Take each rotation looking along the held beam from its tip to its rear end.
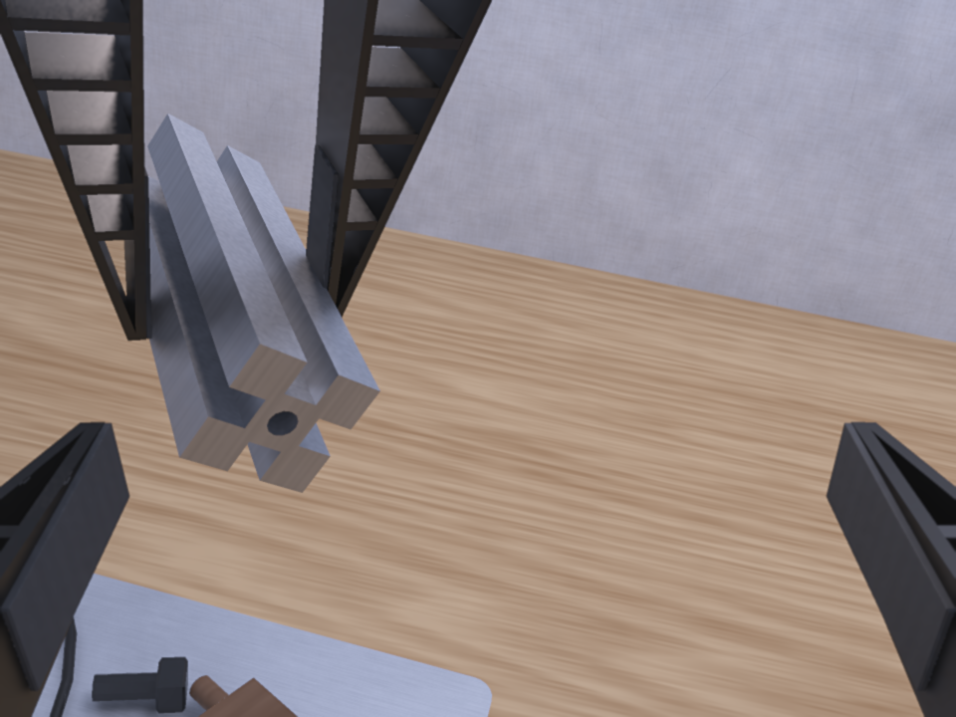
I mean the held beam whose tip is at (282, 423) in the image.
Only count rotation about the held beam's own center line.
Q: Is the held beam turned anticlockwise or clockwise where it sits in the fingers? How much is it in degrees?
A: Clockwise, 29.7°
